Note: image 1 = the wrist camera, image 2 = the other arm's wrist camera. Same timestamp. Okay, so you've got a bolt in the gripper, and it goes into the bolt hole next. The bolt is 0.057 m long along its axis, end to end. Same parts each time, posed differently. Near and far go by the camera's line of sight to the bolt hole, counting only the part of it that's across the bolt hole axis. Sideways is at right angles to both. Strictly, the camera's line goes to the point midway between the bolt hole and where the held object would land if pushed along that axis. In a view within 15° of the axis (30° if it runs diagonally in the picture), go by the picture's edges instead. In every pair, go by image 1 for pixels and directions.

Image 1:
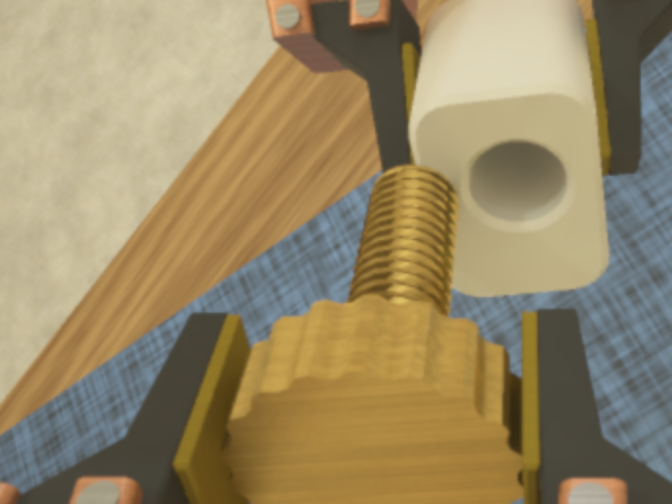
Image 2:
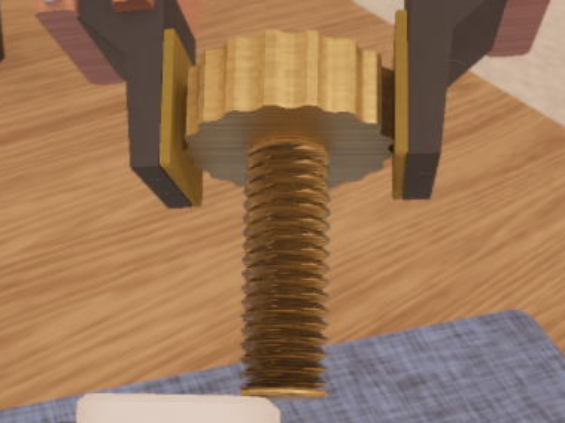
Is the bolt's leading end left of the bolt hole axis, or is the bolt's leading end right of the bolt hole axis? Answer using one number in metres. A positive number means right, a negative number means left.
-0.0177
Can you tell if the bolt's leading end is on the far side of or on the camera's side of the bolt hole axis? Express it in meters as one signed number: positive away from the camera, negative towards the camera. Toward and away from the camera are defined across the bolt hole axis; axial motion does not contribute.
0.0037
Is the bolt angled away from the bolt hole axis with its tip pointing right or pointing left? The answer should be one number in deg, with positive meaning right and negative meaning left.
0
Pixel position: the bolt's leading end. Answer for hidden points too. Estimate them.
(414, 199)
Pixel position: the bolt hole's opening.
(517, 187)
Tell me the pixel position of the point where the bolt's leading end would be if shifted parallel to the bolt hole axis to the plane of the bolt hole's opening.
(415, 197)
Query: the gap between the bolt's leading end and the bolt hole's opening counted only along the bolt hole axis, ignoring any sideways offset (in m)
0.0007

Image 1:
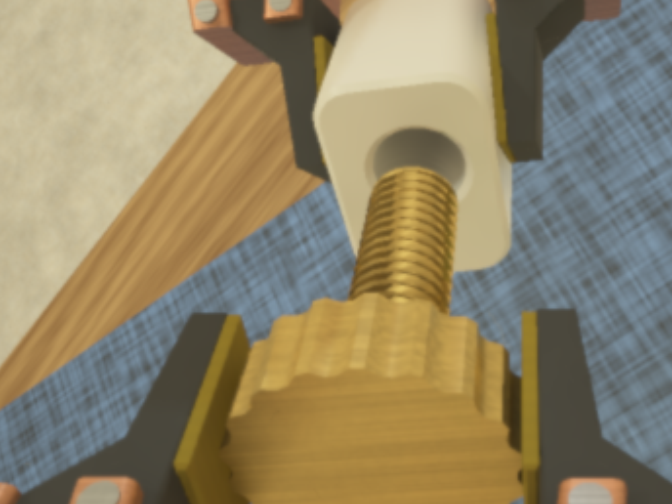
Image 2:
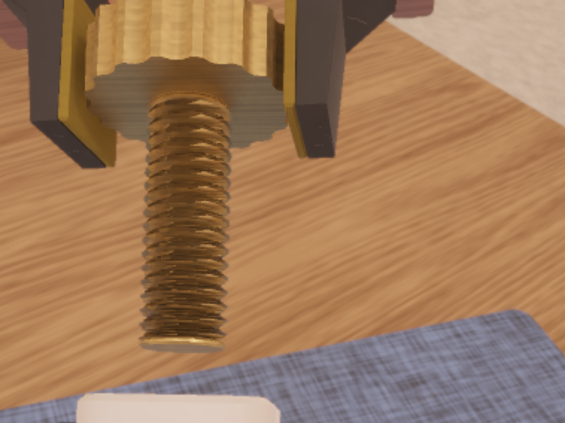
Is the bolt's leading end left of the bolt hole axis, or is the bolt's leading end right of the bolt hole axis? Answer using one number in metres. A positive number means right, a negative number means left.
0.0000
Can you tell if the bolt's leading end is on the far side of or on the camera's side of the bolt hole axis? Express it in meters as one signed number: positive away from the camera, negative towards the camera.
0.0000
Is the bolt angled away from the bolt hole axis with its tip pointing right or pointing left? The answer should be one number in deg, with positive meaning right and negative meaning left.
0
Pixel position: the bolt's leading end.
(414, 201)
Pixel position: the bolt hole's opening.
(418, 171)
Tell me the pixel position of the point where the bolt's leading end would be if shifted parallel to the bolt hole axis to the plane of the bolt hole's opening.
(418, 171)
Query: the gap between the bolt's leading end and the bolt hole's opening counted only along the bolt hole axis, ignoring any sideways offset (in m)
0.0091

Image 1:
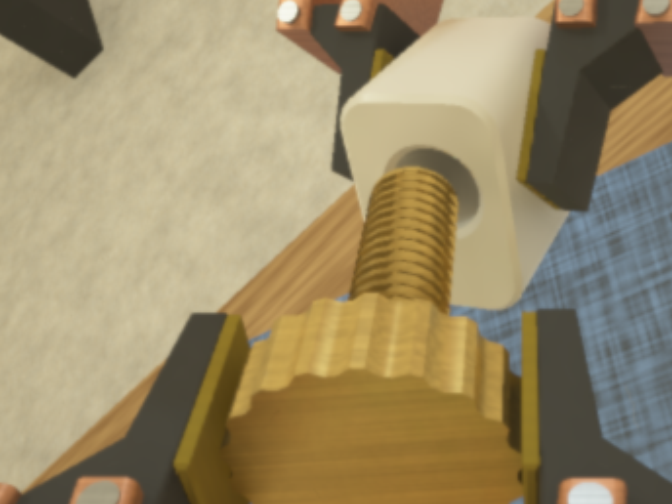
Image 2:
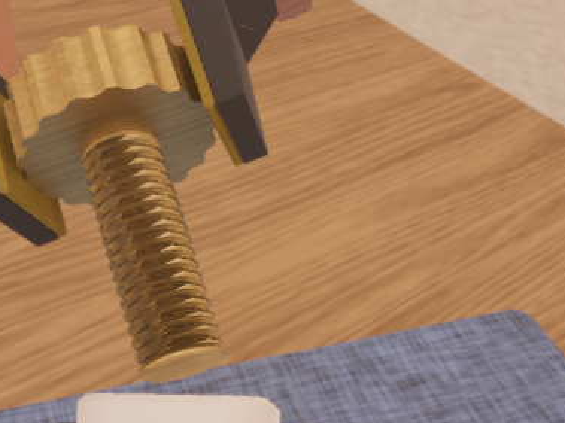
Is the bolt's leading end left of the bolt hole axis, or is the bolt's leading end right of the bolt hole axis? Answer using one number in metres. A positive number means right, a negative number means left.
-0.0016
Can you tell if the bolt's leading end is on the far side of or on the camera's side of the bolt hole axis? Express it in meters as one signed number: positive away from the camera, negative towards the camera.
-0.0007
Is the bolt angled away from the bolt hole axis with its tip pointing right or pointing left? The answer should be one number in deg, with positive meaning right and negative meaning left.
-19
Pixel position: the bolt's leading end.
(414, 201)
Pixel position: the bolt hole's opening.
(432, 194)
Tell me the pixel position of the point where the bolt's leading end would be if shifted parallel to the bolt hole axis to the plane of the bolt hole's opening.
(427, 186)
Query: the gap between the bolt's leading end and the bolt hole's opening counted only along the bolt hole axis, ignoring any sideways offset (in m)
0.0055

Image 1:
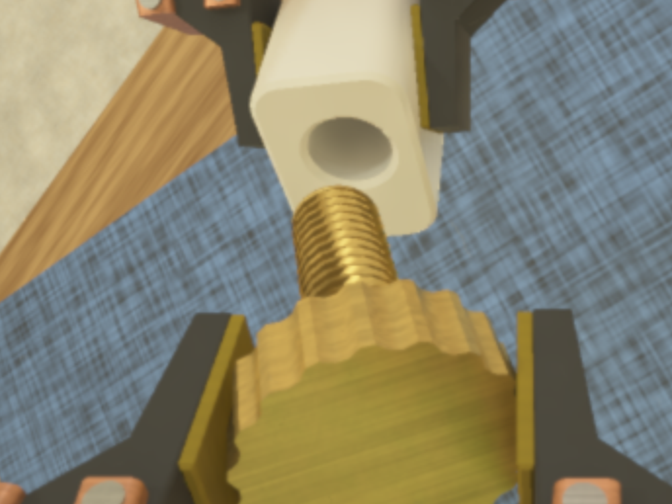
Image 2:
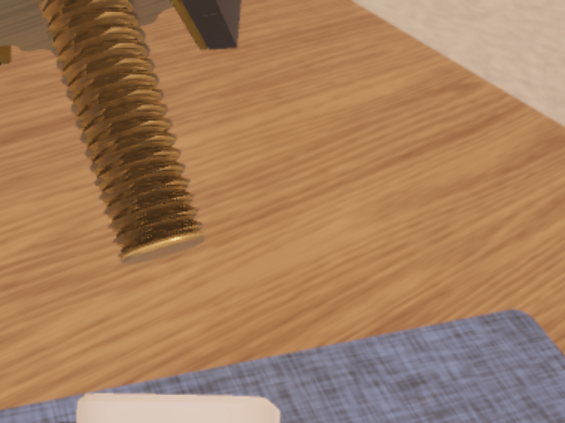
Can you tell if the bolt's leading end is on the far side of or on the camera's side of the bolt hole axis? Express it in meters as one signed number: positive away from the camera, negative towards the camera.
-0.0070
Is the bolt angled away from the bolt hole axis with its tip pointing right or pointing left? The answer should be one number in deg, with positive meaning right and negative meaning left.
-12
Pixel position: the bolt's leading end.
(335, 221)
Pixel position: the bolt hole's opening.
(349, 154)
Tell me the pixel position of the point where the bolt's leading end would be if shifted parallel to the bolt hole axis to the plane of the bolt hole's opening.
(353, 128)
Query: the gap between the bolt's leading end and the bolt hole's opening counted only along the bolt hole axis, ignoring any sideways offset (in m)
0.0251

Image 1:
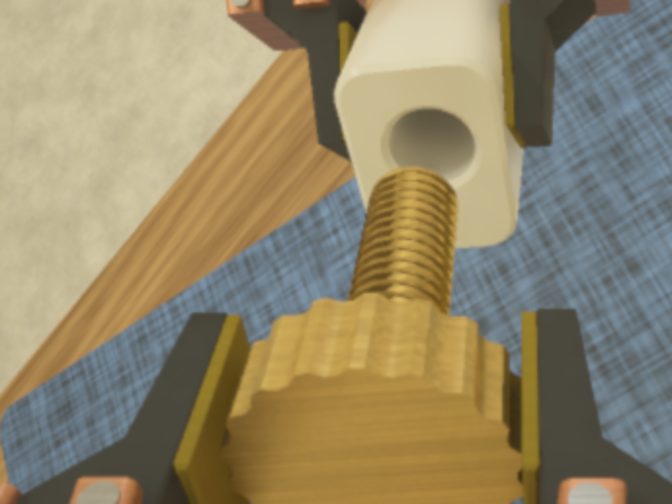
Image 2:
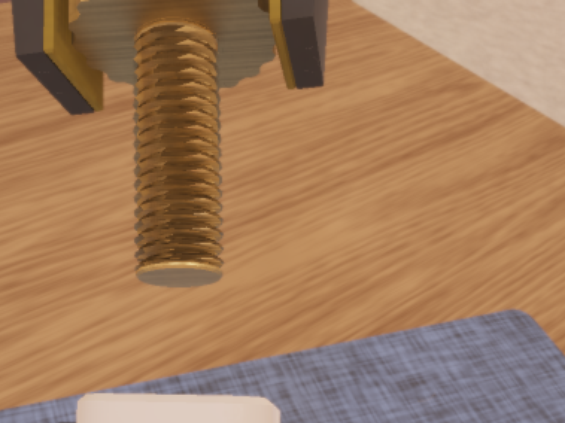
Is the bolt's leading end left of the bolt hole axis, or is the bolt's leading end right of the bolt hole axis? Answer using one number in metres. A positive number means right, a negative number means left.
-0.0008
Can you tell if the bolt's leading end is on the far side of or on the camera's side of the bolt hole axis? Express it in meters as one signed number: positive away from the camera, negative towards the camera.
-0.0030
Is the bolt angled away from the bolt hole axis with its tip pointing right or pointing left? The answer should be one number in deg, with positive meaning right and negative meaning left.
-3
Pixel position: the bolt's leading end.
(414, 201)
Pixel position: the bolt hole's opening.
(431, 150)
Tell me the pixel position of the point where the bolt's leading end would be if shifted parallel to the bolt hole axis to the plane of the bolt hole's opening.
(430, 136)
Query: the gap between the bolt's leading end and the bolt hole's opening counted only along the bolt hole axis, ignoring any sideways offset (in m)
0.0212
